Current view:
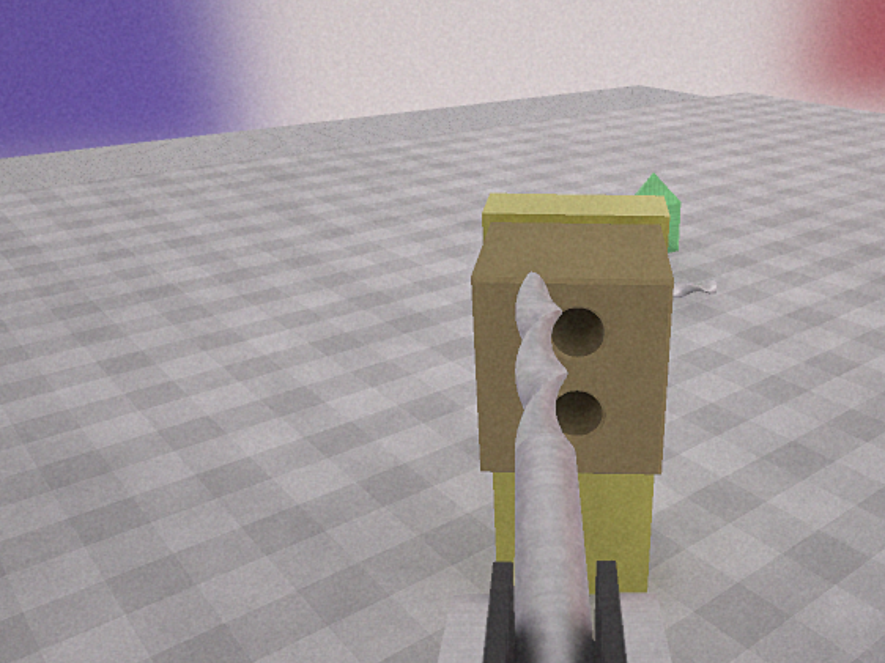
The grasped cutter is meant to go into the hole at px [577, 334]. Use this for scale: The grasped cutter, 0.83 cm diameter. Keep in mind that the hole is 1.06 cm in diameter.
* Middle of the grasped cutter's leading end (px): (537, 291)
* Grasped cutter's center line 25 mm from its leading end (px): (541, 359)
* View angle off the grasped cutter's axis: 26°
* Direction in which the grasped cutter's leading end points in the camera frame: [-0.07, -0.54, 0.84]
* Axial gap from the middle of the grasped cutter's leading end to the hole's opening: 5.5 mm
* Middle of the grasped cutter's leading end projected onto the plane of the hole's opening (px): (539, 281)
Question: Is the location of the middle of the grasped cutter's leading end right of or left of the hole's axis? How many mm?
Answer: 8.3 mm left
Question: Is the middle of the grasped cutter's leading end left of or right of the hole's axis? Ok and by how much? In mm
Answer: 8.3 mm left
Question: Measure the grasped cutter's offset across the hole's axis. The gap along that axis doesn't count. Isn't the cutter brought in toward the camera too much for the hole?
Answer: Yes
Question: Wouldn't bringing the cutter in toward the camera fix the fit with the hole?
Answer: No
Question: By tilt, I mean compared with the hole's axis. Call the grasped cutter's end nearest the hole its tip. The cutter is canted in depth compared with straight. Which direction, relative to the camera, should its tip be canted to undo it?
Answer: Away from the camera
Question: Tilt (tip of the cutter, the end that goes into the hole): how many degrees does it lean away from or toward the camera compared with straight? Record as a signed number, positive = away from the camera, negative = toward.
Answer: -5°
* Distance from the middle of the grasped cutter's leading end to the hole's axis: 13.2 mm
